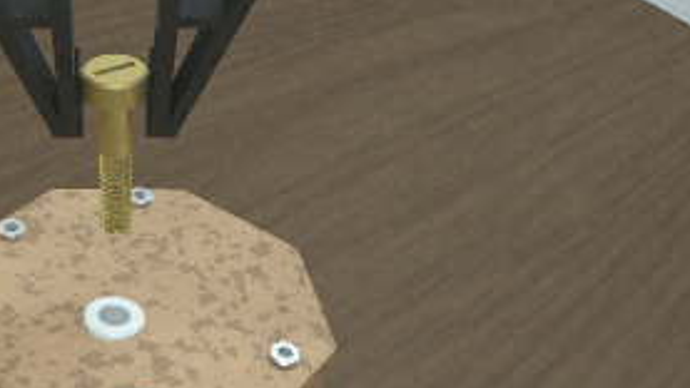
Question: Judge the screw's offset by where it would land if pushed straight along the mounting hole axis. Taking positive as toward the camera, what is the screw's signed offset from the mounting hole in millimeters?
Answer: -6.6 mm
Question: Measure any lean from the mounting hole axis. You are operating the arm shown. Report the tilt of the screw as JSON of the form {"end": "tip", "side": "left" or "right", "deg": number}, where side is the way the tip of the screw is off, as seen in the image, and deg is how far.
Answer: {"end": "tip", "side": "right", "deg": 5.3}
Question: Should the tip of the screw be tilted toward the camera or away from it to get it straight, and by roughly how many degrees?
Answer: Toward the camera, 4.2°
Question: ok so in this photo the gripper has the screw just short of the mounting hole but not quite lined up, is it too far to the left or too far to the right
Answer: too far to the left
